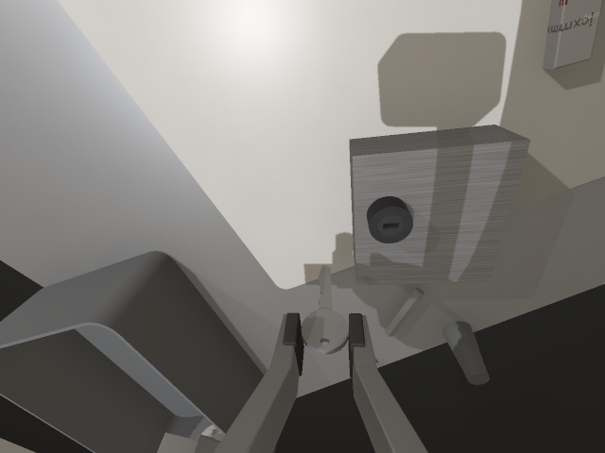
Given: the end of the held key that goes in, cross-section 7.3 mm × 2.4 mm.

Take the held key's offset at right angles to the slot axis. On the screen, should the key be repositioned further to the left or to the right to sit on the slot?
It should be repositioned further to the right.

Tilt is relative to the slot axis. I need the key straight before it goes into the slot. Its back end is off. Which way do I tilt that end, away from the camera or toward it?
Toward the camera.

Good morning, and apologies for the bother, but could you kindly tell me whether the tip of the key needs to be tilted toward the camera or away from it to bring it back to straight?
Away

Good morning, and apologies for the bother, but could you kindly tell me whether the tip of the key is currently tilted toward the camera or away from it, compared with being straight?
Toward

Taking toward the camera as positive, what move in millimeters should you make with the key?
20.1 mm

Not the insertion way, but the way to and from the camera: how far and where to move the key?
20.1 mm closer to the camera
